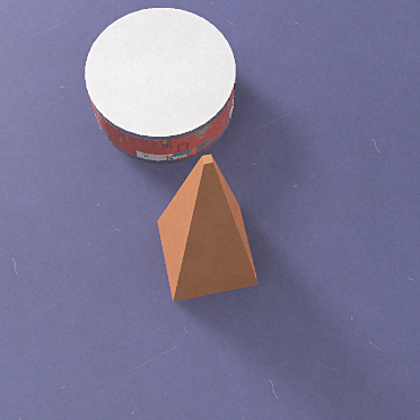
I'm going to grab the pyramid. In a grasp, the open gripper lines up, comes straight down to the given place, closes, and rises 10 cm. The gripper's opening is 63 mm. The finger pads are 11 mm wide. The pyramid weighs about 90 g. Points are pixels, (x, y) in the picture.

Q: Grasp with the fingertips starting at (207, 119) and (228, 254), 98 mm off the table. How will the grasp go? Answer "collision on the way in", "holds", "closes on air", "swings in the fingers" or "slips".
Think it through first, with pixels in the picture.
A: Way in: clear.
The fingers overlap it by 22 mm from their tips.
Width at the pads: 11 mm
Once gripped, the pads press on it about 10° from head-on.
Weight: about 90 g
Center of mass: (207, 233), 2 mm horizontally from the middle of where it's gripped
The pads can hold that.
Answer: holds
